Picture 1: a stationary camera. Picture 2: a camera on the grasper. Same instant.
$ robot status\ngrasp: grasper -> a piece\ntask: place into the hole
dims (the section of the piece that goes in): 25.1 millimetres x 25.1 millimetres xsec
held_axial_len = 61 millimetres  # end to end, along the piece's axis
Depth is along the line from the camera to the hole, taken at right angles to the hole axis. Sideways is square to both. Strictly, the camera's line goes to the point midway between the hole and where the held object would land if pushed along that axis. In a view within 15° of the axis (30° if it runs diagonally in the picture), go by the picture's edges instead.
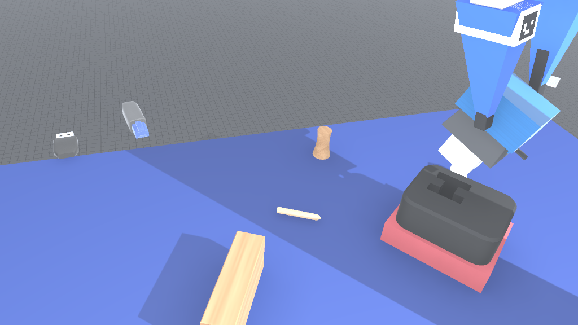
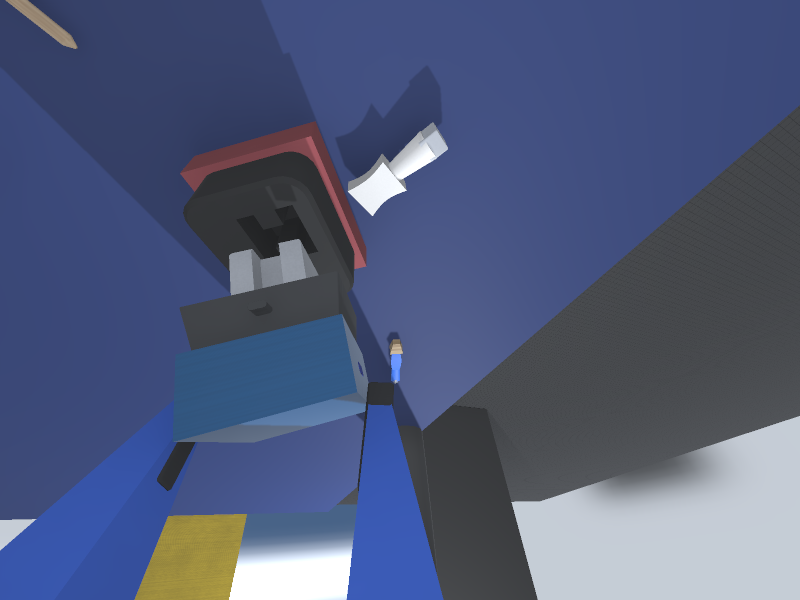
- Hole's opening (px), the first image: [449, 187]
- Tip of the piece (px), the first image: [458, 158]
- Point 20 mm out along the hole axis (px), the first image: [457, 165]
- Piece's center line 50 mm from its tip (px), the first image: [508, 106]
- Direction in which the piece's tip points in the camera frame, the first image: [-0.40, 0.65, 0.64]
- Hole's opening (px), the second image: [279, 236]
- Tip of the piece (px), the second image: [277, 263]
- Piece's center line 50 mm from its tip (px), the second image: [292, 388]
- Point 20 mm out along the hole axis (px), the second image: [270, 266]
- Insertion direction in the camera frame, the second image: [-0.09, -0.74, 0.67]
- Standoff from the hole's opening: 22.3 mm
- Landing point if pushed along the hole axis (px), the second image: [287, 230]
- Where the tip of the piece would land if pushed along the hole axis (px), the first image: [448, 182]
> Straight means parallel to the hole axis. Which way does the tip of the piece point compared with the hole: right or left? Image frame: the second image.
Left
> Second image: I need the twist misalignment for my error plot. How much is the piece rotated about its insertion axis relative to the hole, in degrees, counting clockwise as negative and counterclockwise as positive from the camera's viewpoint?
-9°
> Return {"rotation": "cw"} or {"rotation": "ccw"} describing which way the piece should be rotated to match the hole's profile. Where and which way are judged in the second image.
{"rotation": "ccw"}
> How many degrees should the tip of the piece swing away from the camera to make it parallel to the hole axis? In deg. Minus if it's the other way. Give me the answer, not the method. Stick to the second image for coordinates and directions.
+11
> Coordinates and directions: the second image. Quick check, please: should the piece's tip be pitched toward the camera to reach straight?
No
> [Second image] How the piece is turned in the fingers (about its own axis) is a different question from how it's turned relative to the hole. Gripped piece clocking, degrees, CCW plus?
+4°
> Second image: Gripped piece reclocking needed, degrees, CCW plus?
-4°
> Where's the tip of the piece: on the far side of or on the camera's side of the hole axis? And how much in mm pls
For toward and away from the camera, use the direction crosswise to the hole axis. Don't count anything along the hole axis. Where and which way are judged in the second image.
Camera's side, 4.7 mm
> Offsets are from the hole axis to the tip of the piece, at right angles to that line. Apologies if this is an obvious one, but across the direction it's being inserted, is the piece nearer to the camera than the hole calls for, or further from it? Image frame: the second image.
nearer
